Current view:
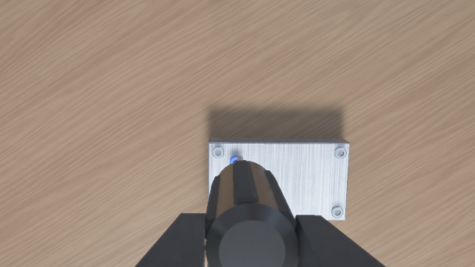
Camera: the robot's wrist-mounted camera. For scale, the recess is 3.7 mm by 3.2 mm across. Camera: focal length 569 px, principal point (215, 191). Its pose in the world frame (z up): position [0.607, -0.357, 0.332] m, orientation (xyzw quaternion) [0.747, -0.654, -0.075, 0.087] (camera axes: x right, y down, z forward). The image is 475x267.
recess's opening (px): (236, 162)
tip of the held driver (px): (240, 158)
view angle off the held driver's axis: 7.4°
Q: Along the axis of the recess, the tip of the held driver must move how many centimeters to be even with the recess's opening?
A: Can't tell exactly when looking along the axis: probably 2.40 to 5.60 cm. A side view would help.
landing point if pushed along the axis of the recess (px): (236, 145)
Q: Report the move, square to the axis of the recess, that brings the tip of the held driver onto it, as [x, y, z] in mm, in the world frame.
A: [-9.7, -1.0, 0.0]
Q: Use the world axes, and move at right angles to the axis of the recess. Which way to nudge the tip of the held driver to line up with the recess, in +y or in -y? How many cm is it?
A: -y, 0.10 cm
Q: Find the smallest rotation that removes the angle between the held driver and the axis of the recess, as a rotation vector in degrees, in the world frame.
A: [2, -2, 0]
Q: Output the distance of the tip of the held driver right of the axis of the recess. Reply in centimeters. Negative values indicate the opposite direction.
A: 0.03
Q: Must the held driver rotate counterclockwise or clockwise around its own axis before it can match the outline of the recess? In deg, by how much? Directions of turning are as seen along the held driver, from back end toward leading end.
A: Unclear from this view: somewhere between 32.0° clockwise and 11.0° counterclockwise. I'd look again from closer, or from another side.
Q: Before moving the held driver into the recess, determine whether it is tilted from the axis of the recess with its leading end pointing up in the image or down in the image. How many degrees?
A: down, 2.5°
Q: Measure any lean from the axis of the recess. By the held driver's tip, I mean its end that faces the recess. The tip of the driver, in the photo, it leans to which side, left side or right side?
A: right
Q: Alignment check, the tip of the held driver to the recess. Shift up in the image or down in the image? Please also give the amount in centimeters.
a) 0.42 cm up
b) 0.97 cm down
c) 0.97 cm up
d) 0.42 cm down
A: b
